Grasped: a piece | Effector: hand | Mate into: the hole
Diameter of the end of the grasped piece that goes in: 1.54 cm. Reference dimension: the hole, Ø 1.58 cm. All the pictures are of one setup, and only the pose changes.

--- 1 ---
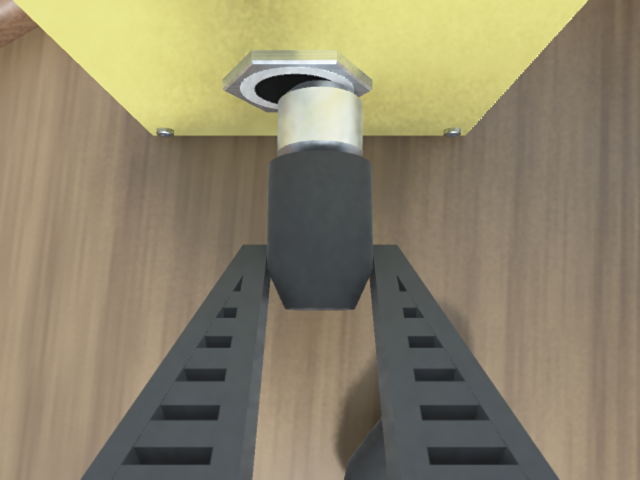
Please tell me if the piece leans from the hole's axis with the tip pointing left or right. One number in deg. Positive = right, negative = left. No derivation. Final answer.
0
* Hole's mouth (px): [297, 91]
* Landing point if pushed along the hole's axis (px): [320, 91]
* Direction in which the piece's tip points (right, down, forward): [0.00, -0.99, 0.16]
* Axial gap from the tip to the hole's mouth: 0.5 mm

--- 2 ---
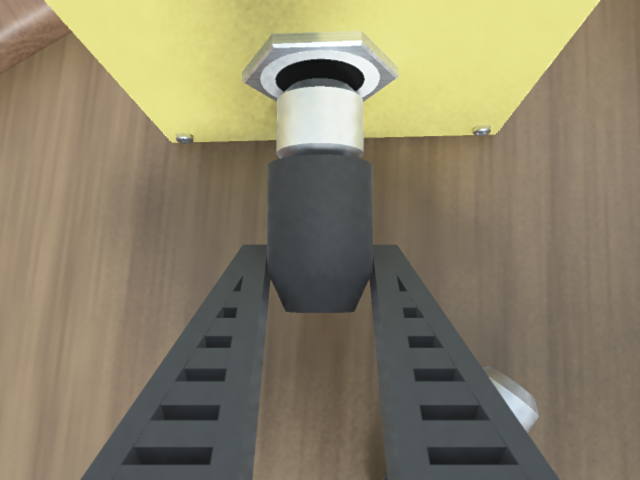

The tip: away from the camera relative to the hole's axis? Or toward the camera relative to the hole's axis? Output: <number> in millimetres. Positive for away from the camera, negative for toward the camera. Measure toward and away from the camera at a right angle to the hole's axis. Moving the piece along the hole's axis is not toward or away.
1.7

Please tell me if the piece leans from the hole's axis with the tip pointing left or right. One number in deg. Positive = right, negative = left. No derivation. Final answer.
1
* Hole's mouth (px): [320, 80]
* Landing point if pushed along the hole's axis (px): [319, 85]
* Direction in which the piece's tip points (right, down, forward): [0.00, -1.00, 0.08]
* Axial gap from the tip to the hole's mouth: 0.8 mm

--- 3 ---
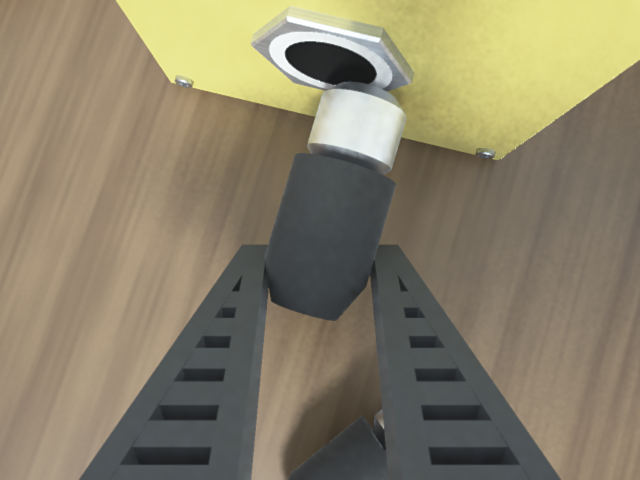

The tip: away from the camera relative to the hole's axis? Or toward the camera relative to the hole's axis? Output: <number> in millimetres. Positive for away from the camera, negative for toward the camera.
5.1

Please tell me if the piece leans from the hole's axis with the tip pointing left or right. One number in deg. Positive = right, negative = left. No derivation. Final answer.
3
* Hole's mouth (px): [330, 65]
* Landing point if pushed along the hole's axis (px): [369, 87]
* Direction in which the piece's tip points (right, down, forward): [0.28, -0.96, 0.02]
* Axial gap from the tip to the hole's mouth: 1.3 mm

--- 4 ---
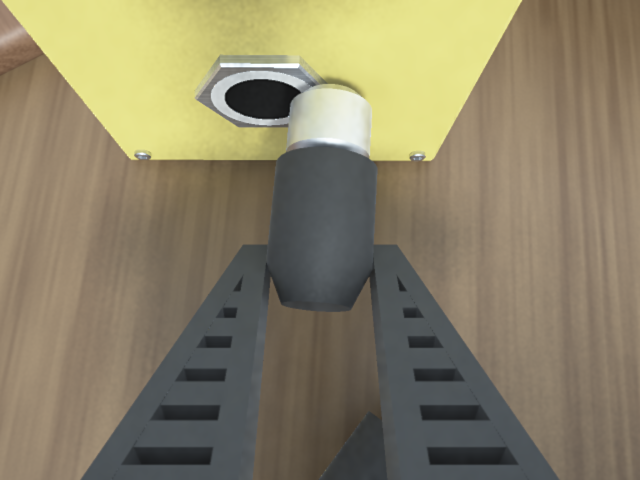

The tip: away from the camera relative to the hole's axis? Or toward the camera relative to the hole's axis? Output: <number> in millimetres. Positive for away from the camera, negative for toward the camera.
-4.1

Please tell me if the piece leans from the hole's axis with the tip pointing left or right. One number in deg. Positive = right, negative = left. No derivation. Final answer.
4
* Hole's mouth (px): [265, 100]
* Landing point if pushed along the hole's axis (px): [331, 90]
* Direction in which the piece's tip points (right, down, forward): [0.07, -0.96, 0.25]
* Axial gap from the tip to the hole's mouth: 1.7 mm

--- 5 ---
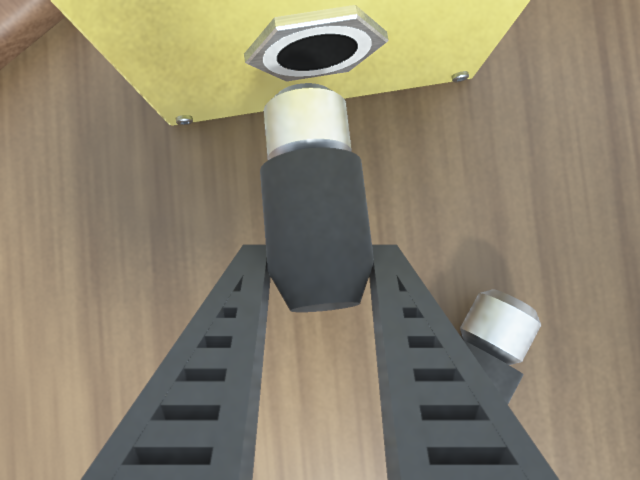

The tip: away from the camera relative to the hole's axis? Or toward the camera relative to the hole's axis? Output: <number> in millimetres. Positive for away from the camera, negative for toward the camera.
-1.0

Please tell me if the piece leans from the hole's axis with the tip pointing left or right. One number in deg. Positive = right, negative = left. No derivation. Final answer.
3
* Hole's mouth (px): [317, 53]
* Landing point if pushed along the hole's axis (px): [296, 54]
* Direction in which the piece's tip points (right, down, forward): [-0.10, -0.97, 0.23]
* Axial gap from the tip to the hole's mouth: 8.5 mm

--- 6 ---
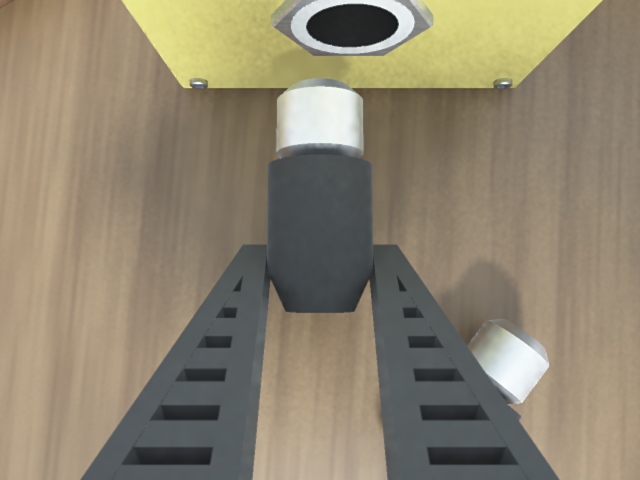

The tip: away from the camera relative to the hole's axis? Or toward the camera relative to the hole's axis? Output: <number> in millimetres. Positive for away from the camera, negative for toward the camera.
5.2

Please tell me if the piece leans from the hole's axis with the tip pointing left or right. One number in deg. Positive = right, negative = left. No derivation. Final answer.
0
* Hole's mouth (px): [352, 27]
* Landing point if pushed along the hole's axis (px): [319, 41]
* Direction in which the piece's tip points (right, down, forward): [0.00, -1.00, 0.08]
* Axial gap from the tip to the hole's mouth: 8.9 mm

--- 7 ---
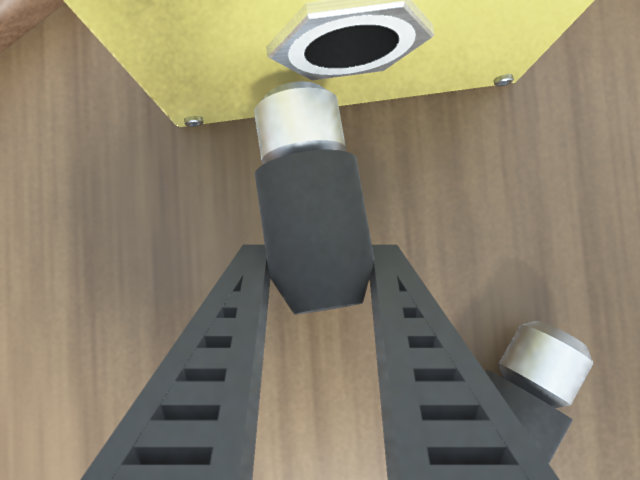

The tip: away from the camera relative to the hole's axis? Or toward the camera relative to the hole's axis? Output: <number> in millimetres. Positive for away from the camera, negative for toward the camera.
10.3

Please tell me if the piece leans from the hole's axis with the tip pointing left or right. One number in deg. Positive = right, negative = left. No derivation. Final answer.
-2
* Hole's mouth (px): [351, 48]
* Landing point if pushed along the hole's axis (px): [292, 81]
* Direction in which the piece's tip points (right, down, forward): [-0.16, -0.97, 0.16]
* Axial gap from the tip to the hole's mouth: 2.6 mm

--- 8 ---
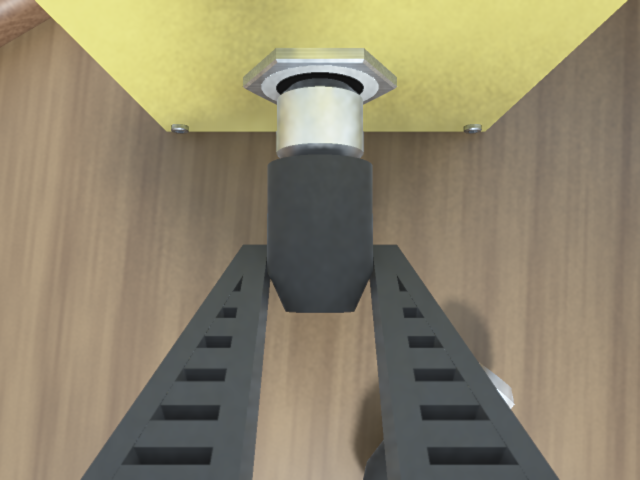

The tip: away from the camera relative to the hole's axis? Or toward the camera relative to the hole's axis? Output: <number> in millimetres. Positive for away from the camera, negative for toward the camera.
0.0

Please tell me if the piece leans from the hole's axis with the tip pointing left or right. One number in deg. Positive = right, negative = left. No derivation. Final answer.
0
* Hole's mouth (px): [320, 88]
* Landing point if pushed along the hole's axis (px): [320, 88]
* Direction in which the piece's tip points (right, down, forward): [0.00, -1.00, 0.08]
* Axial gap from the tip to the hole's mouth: 0.2 mm
